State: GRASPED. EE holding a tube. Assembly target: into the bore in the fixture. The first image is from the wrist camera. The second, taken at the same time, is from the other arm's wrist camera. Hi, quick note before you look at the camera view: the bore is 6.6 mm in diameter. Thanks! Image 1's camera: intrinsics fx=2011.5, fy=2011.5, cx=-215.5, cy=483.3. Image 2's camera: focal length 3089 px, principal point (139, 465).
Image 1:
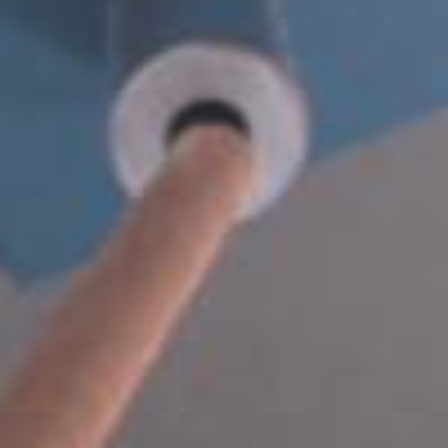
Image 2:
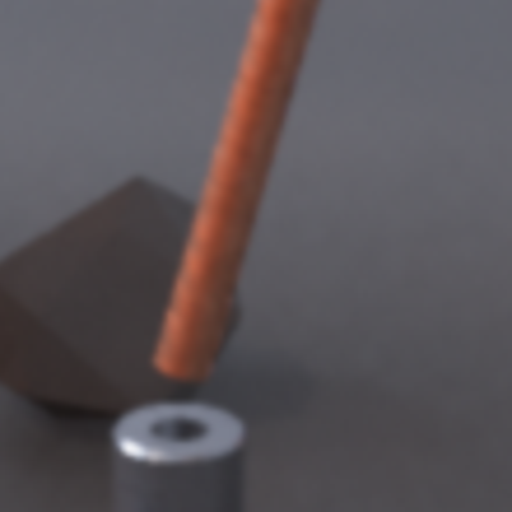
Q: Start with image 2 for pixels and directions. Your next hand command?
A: Tilt the tube's back end 15° to the left and 4° toward the viewer, pivoting on its tip. Shift the tube 0.9 mm away from the viewer. Then guide it straight in.
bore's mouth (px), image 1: (207, 140)
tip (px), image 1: (213, 166)
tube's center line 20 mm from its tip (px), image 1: (140, 278)
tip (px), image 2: (182, 368)
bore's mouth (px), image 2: (179, 429)
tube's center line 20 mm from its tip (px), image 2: (231, 198)
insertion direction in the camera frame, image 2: [0.00, 0.91, 0.42]
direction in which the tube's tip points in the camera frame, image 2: [-0.26, 0.90, 0.35]
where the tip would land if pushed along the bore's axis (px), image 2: (181, 432)
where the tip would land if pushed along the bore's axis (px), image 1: (208, 128)
